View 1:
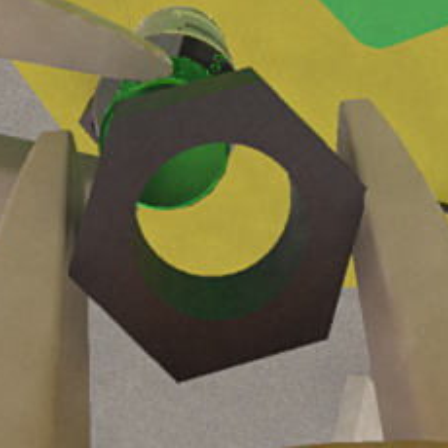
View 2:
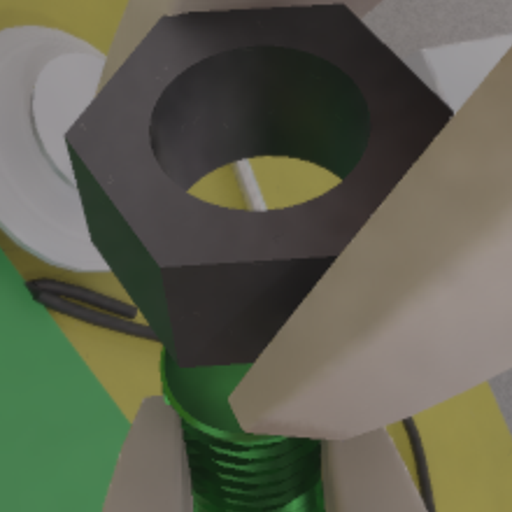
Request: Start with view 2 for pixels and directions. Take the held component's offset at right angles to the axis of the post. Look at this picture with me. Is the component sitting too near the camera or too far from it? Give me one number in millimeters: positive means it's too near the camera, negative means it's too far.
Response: -8 mm
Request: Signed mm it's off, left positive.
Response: -3 mm
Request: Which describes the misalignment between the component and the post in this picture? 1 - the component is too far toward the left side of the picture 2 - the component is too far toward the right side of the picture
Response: 2
